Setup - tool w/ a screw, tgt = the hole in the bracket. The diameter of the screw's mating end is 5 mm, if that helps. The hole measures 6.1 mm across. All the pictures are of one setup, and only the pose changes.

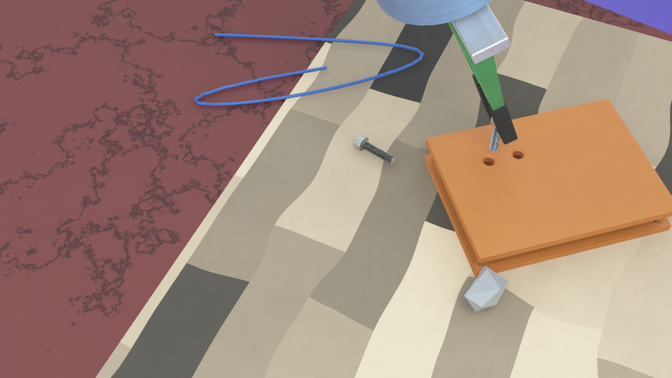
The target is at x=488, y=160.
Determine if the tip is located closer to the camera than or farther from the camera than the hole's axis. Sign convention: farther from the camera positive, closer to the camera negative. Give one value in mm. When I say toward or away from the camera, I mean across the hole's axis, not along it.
4.8
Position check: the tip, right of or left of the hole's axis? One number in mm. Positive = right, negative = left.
0.8
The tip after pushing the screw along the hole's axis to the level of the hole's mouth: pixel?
x=491, y=154
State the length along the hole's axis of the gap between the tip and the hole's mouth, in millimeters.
5.0 mm

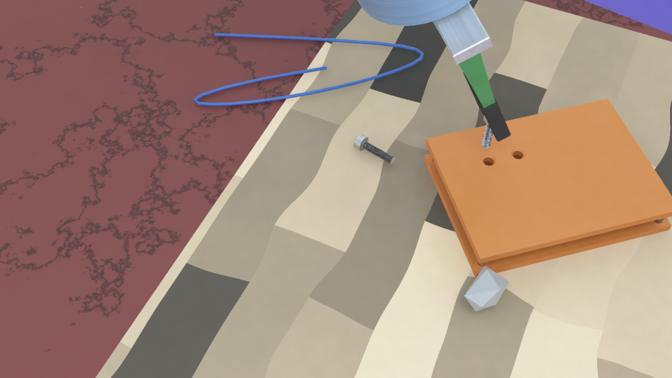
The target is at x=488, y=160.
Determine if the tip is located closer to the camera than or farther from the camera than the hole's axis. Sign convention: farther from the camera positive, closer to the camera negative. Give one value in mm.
1.5
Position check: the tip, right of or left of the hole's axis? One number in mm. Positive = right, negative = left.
-3.6
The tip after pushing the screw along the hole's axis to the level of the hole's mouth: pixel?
x=483, y=157
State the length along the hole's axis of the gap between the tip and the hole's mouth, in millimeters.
10.9 mm

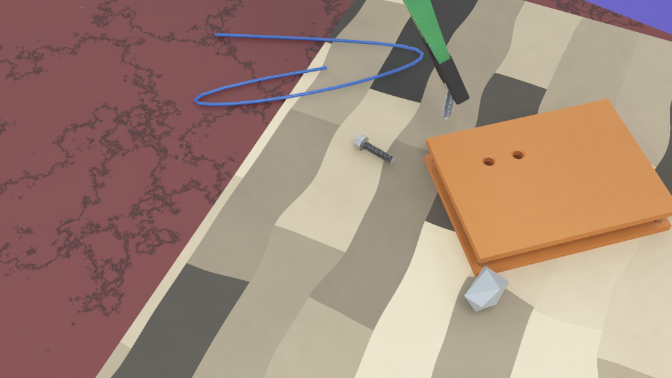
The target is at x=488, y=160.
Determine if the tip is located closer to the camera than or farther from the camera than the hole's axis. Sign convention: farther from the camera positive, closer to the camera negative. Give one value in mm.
17.5
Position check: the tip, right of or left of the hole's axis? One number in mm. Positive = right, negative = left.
-28.7
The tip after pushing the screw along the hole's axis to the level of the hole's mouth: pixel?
x=444, y=129
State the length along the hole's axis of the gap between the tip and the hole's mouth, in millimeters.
12.0 mm

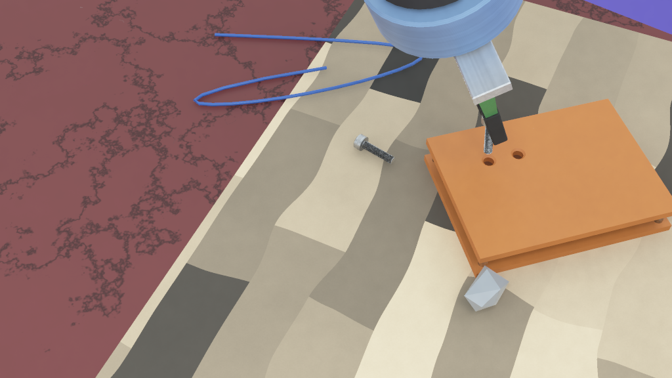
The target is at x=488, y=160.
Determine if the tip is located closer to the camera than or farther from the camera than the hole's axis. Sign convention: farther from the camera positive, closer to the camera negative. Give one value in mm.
-1.4
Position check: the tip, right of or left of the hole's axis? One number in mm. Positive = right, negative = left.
-1.6
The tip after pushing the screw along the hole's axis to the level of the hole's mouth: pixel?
x=485, y=161
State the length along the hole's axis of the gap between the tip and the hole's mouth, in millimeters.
9.2 mm

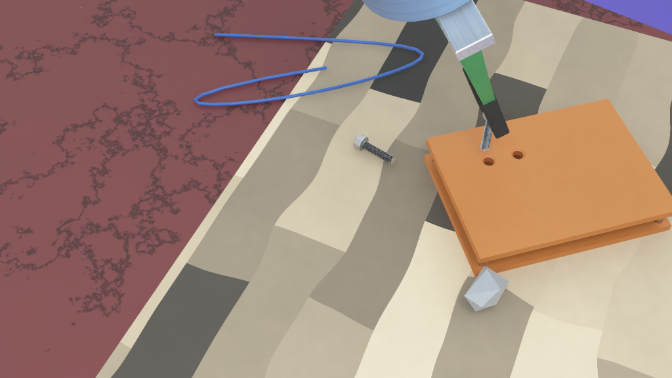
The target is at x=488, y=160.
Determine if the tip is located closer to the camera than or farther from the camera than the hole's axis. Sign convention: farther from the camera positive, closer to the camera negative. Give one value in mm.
-2.1
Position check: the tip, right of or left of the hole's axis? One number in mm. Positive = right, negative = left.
-3.9
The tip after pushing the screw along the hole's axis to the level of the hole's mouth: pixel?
x=481, y=161
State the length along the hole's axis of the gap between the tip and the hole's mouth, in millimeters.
12.5 mm

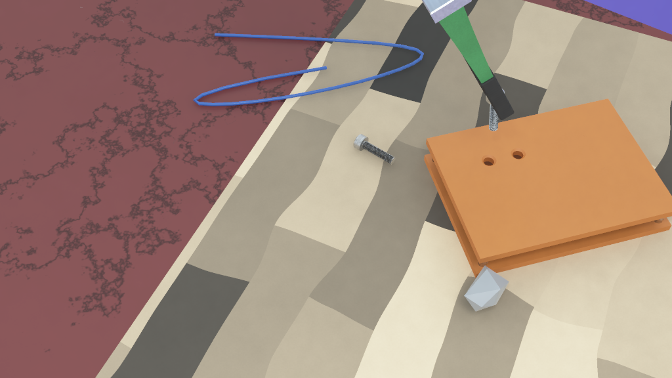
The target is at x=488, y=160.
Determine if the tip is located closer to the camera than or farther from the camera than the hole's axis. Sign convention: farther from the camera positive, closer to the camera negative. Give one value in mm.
-1.0
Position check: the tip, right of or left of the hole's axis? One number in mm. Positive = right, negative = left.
-1.5
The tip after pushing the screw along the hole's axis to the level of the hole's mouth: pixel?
x=486, y=161
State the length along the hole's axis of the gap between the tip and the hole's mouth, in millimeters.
28.7 mm

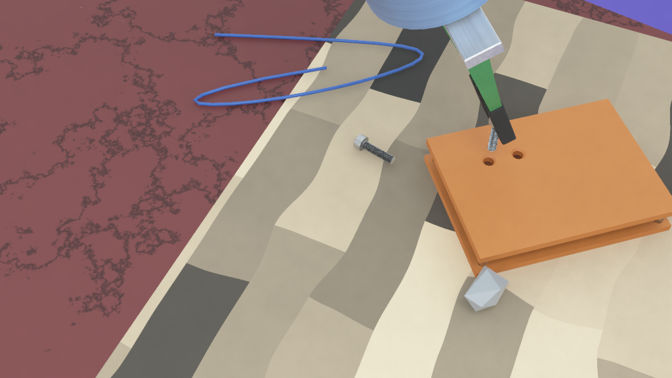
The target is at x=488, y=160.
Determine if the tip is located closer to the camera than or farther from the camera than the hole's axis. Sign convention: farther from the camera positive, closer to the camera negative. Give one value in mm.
0.0
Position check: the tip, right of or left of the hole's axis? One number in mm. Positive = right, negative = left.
0.0
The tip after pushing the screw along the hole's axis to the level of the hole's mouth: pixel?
x=488, y=160
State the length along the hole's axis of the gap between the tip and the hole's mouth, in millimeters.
10.8 mm

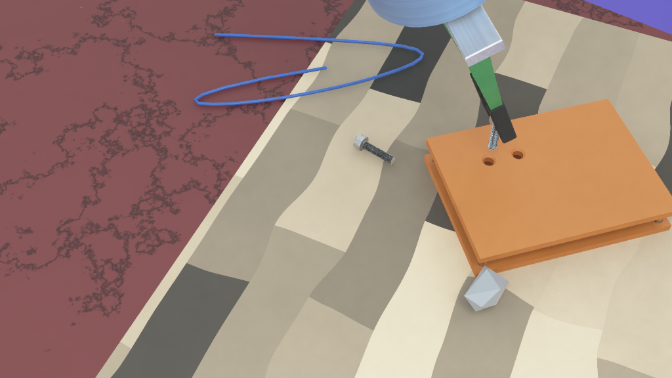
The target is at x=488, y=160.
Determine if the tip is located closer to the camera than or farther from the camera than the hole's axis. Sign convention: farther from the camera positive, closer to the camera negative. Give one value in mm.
0.3
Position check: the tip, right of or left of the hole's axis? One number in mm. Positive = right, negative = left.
0.1
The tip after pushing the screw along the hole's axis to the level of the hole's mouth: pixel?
x=489, y=160
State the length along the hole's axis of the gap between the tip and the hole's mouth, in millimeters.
11.7 mm
